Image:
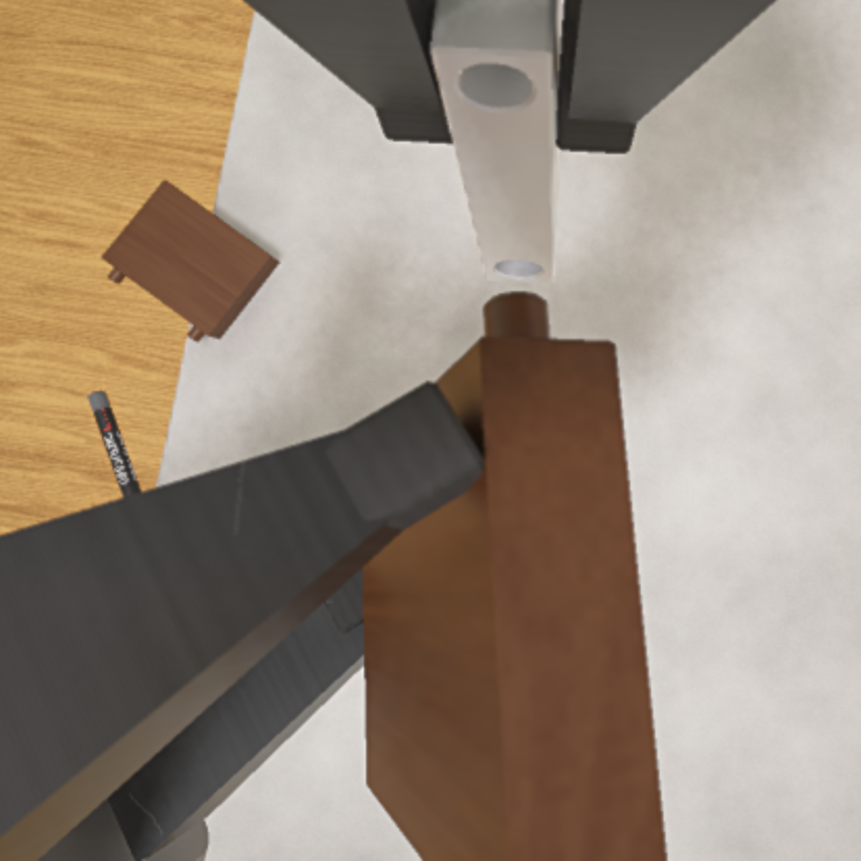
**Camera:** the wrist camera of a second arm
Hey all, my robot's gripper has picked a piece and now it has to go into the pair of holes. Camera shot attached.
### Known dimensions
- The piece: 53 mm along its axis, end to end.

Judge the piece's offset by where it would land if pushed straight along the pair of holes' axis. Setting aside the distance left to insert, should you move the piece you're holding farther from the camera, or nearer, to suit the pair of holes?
Nearer
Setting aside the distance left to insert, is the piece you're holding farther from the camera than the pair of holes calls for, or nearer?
Farther
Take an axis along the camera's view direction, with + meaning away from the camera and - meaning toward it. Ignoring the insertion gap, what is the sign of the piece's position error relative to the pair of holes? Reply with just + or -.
+
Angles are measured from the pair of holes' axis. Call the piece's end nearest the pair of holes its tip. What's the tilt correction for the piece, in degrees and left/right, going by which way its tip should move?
7° right
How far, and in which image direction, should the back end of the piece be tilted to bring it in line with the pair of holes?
7° to the left
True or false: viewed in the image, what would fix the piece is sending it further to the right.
True
